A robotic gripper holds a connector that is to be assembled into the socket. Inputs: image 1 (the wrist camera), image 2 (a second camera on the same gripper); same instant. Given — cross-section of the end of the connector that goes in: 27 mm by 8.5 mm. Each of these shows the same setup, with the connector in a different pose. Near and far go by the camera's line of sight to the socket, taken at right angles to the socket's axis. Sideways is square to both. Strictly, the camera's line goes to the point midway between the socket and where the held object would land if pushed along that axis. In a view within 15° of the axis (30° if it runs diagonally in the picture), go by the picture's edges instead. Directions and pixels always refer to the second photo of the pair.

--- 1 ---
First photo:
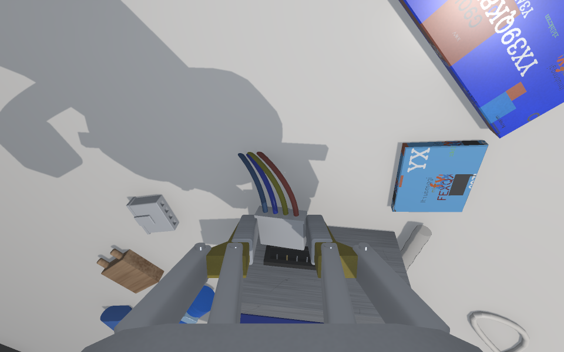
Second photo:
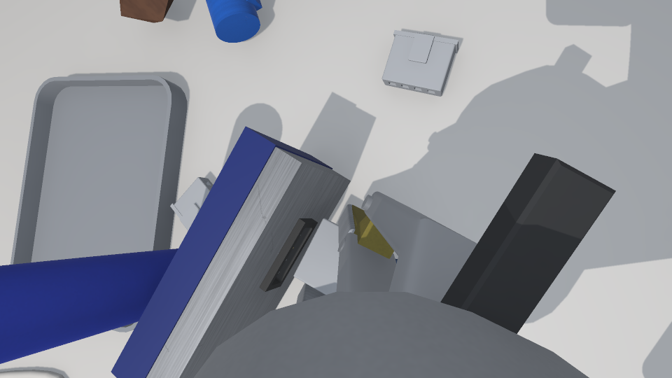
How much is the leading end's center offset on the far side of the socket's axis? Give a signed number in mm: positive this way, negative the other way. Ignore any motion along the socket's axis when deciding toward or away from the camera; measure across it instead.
4.0
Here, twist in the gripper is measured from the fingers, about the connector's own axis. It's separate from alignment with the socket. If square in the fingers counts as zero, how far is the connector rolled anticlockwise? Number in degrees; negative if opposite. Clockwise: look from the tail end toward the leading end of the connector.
-15
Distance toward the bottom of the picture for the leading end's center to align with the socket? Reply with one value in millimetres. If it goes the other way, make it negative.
7.4
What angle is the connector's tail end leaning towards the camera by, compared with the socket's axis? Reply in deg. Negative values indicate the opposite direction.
-3
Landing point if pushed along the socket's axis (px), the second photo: (305, 243)

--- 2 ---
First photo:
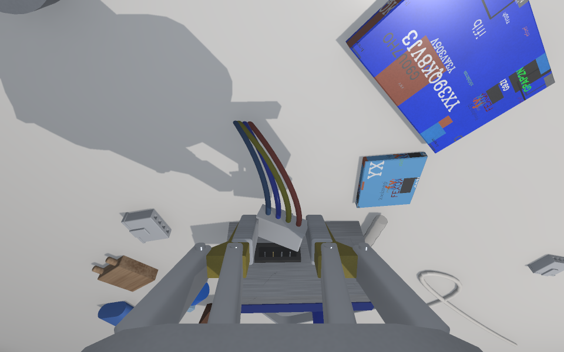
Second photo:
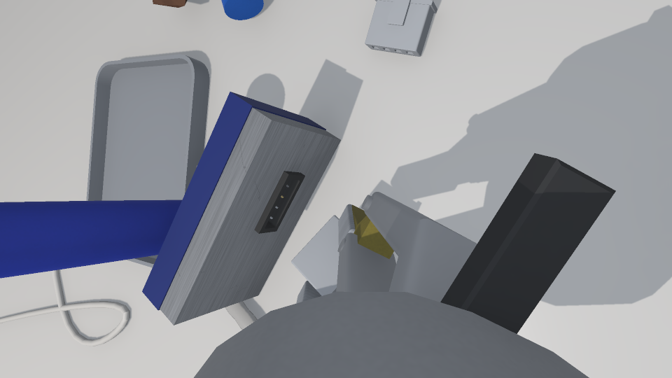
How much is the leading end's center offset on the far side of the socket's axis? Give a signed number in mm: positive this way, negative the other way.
-7.0
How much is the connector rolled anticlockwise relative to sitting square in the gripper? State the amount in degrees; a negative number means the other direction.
-20
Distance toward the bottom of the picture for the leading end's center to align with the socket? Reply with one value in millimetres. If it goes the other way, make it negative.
-3.4
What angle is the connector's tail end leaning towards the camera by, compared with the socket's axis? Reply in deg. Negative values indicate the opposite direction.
4
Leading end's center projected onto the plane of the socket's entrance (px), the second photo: (271, 205)

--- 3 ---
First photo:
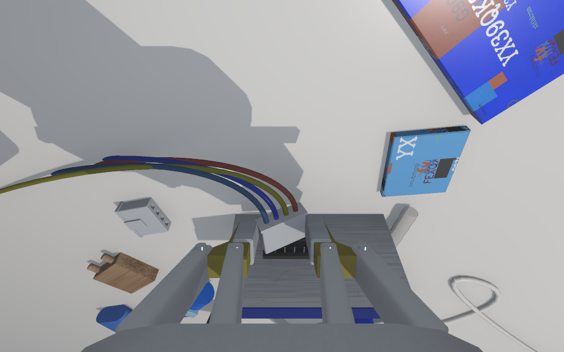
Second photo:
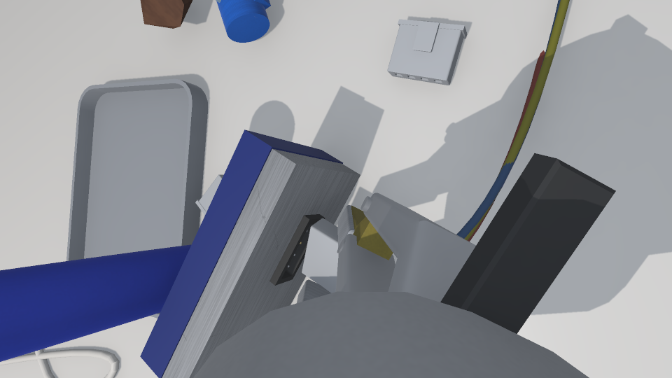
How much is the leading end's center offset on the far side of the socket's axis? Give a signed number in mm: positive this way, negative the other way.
0.9
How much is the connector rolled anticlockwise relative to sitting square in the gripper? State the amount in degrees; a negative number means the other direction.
26
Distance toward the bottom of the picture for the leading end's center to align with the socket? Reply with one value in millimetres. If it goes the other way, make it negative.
4.5
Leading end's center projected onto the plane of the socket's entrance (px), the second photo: (307, 243)

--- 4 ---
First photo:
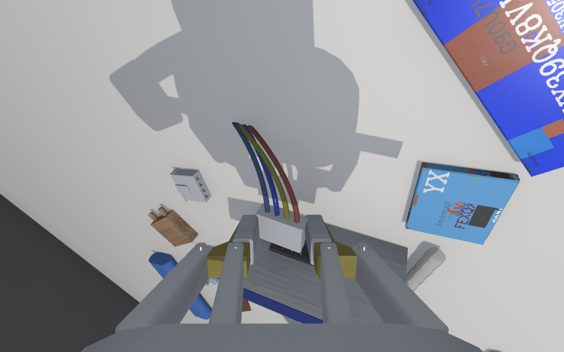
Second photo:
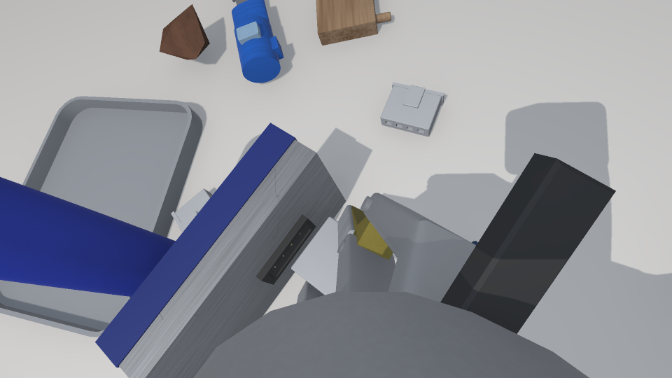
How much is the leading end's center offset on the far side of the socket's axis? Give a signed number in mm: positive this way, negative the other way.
-4.2
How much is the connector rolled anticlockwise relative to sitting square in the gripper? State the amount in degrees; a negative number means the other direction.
-24
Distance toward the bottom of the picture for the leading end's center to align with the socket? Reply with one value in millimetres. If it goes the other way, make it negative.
8.5
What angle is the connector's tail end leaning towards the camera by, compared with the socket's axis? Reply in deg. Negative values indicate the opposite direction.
0
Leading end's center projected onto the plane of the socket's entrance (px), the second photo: (299, 234)

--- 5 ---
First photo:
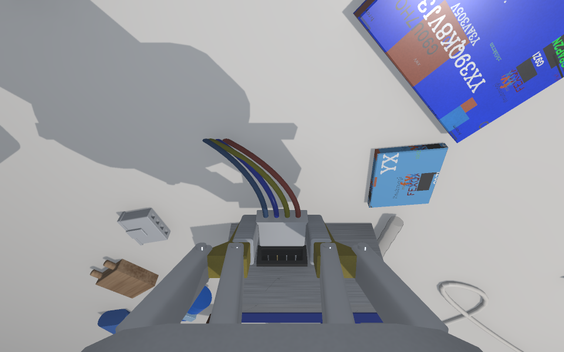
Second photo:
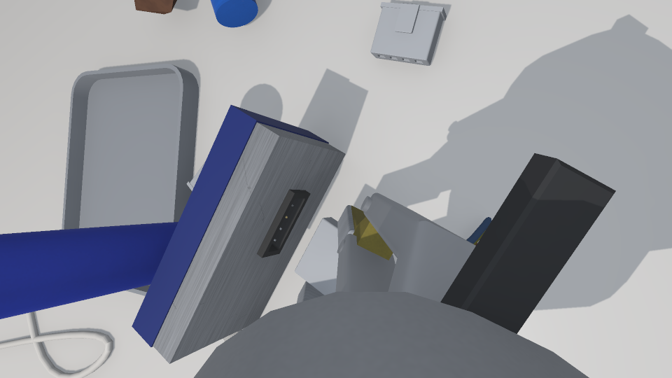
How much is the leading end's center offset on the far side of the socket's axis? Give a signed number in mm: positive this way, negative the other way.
0.0
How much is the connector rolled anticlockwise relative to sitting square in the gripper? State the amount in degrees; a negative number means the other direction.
0
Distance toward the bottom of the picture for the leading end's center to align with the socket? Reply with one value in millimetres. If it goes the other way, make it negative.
0.0
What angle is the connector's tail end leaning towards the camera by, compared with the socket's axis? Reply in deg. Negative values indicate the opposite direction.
0
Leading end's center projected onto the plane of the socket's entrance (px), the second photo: (286, 225)

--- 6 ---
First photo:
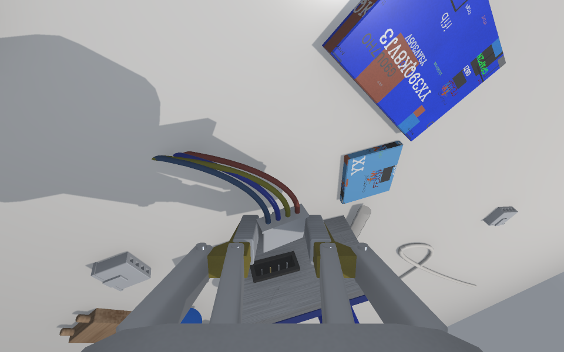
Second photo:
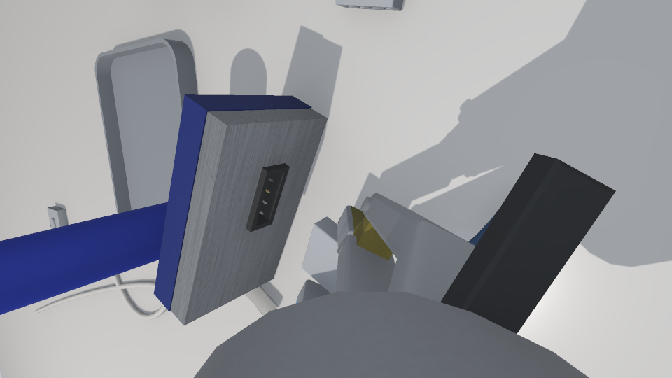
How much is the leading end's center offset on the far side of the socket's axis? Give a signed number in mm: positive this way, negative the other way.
3.4
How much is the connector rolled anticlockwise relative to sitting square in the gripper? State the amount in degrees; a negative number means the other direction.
26
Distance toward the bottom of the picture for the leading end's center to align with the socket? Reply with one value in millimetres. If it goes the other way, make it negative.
-2.8
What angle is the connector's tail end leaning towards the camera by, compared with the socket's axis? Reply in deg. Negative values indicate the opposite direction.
-1
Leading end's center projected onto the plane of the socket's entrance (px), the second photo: (269, 207)
